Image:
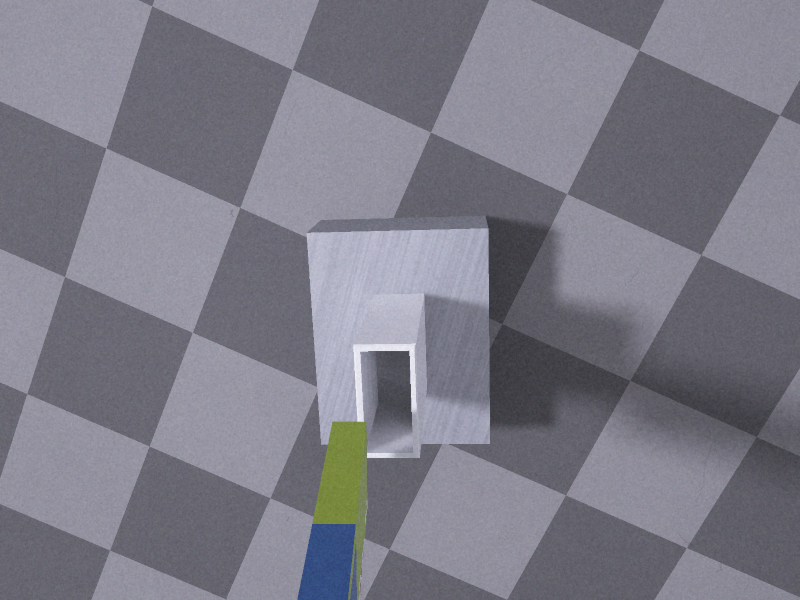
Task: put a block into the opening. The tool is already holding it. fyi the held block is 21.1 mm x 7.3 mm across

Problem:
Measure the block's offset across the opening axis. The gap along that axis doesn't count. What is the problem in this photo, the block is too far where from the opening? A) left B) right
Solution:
A
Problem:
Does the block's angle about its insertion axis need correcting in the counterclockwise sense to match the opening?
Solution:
Yes.
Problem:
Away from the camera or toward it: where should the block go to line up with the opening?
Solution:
Toward it
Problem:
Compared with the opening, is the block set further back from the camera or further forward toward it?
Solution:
Further back
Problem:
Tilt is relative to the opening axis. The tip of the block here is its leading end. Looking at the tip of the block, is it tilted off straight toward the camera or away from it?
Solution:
Toward
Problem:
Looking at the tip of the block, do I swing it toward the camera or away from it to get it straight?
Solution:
Away
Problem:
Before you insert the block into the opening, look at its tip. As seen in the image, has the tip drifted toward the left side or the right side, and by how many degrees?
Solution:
The left side, 4.3 degrees
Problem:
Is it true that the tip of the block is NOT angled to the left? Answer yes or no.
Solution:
no
